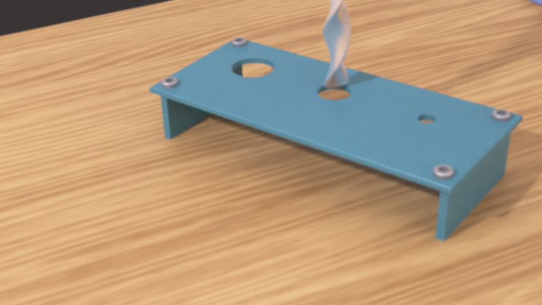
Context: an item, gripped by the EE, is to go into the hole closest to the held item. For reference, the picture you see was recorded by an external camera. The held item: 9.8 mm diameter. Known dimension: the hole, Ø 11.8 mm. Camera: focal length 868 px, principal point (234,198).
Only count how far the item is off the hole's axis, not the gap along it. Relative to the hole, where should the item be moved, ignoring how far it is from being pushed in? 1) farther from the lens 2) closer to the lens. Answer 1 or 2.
2
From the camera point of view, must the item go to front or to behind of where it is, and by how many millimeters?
To front, 4 mm
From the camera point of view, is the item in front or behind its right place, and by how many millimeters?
Behind, 4 mm
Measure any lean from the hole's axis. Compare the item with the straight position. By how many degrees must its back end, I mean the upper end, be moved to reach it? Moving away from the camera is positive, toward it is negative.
+10°
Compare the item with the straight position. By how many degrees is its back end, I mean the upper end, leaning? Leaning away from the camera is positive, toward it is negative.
-10°
